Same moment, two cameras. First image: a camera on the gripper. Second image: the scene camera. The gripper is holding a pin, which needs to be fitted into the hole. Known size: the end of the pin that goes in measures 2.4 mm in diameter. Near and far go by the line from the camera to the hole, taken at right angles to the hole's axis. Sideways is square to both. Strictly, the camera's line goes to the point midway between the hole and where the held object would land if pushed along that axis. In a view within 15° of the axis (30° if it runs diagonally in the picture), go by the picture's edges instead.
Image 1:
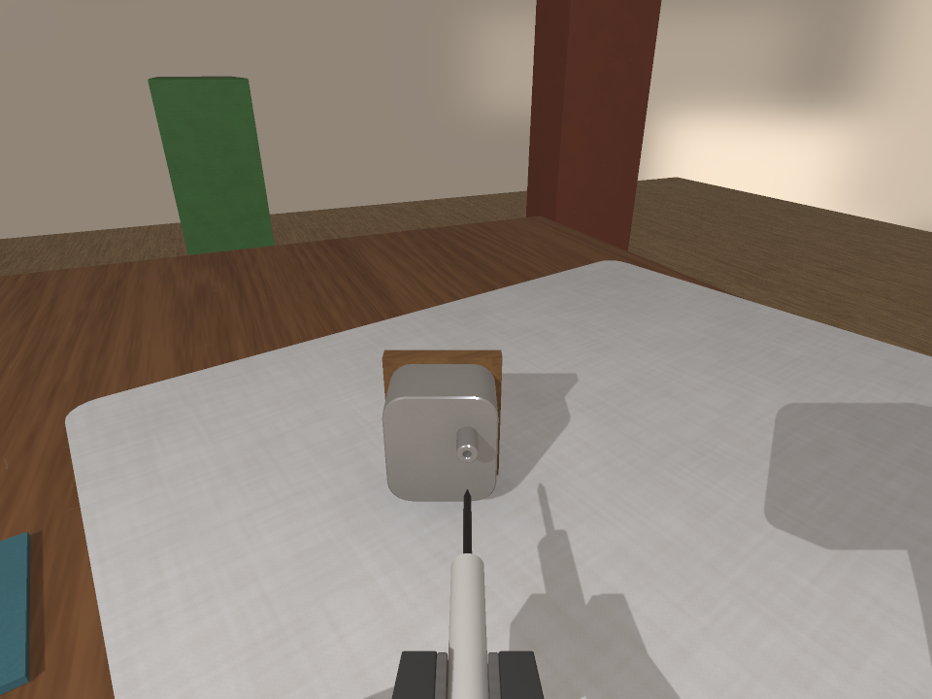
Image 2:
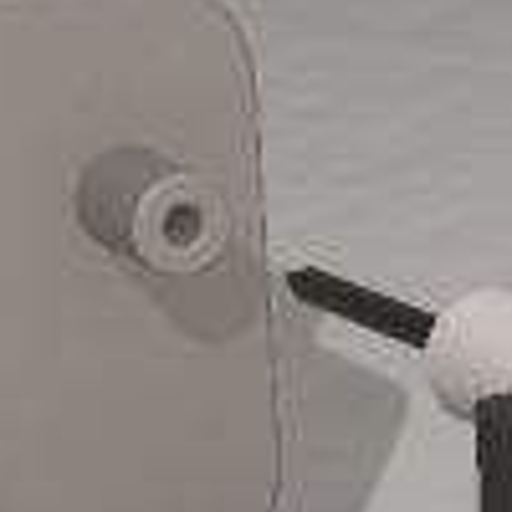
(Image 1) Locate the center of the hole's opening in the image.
(467, 454)
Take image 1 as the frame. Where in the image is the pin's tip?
(467, 489)
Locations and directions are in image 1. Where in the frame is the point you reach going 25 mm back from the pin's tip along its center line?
(467, 549)
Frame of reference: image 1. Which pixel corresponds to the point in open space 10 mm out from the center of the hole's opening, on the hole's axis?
(467, 474)
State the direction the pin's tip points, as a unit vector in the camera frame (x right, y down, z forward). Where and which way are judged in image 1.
[0.00, -0.42, 0.91]
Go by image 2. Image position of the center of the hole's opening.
(185, 226)
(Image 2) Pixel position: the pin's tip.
(287, 276)
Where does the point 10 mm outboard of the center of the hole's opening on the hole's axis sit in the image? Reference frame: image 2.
(243, 254)
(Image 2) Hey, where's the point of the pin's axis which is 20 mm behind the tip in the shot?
(415, 327)
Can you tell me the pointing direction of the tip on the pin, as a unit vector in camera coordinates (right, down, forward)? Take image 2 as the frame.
[-0.27, -0.19, 0.95]
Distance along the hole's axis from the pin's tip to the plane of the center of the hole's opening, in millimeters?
17 mm
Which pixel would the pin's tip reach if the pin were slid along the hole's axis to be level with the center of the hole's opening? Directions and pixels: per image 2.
(185, 227)
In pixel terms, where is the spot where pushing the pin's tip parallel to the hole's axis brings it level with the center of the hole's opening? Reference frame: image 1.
(467, 454)
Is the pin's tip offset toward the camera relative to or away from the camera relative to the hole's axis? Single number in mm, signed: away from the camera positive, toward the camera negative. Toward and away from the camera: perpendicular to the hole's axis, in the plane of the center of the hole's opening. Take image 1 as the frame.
0
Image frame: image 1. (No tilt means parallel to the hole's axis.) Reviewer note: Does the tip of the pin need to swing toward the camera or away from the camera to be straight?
The tip needs to swing 2° toward the camera.
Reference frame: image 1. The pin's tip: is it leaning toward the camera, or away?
away
